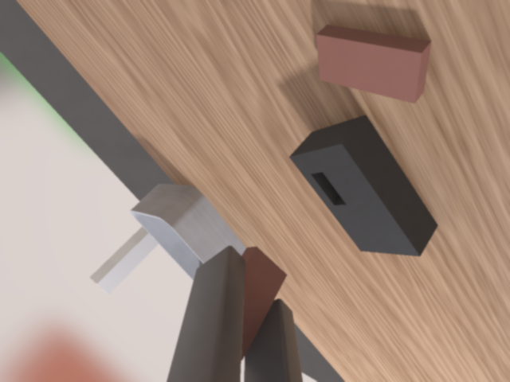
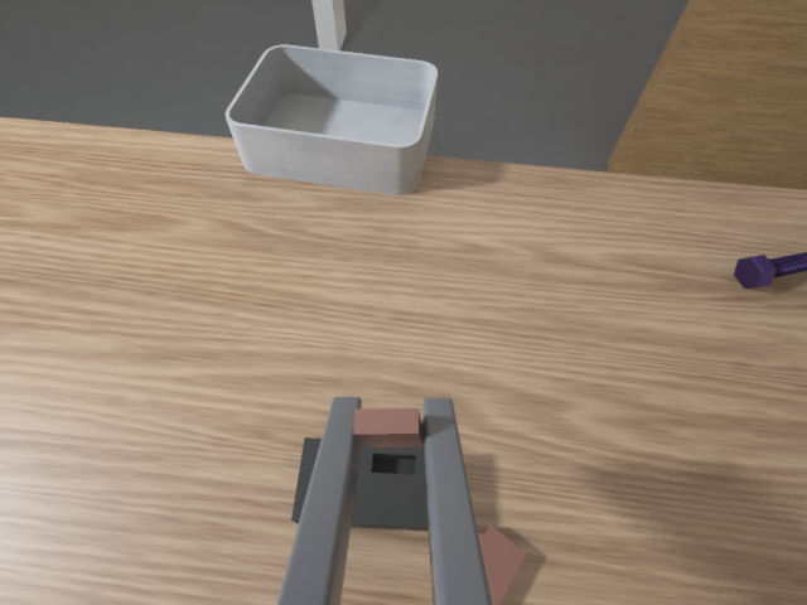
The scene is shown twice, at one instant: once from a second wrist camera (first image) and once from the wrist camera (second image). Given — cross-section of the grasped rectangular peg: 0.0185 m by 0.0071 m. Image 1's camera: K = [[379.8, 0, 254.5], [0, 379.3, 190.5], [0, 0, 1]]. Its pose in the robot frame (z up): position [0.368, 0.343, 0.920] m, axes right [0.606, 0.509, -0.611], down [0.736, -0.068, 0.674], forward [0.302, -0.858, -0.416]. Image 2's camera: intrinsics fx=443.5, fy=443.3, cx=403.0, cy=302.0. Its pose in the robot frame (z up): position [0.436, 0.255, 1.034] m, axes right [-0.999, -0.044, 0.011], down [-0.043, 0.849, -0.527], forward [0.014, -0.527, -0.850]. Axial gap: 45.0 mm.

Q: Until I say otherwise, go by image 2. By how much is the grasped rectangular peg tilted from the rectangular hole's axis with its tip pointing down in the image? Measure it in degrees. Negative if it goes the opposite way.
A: -8

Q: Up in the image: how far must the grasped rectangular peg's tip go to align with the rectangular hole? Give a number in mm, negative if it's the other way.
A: 0.1

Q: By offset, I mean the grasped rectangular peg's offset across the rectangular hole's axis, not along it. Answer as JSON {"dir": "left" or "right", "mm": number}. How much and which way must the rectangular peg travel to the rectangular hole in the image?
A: {"dir": "left", "mm": 1.7}

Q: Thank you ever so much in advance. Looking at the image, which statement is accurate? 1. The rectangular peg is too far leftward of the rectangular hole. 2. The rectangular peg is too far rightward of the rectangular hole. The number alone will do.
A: 2

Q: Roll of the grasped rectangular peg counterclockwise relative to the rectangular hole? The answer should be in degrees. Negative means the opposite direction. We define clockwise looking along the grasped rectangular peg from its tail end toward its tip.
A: 2

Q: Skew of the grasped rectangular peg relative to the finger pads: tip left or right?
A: Right
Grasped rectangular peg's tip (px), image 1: [267, 261]
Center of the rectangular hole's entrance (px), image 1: [328, 189]
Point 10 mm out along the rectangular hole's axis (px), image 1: [316, 204]
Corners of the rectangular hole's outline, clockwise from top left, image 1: [310, 174], [322, 171], [346, 204], [334, 205]
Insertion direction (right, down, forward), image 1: [0.61, -0.67, 0.42]
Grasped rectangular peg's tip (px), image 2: [397, 437]
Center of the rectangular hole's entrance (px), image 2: [394, 463]
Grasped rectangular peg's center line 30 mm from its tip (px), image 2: [388, 424]
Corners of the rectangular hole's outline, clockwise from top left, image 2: [372, 453], [416, 455], [415, 474], [371, 472]
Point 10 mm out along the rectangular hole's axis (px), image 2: [393, 458]
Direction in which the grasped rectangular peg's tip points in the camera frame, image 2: [0.08, 0.40, 0.91]
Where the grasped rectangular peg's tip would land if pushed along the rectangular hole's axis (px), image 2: [397, 464]
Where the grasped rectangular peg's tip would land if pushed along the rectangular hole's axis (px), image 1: [326, 186]
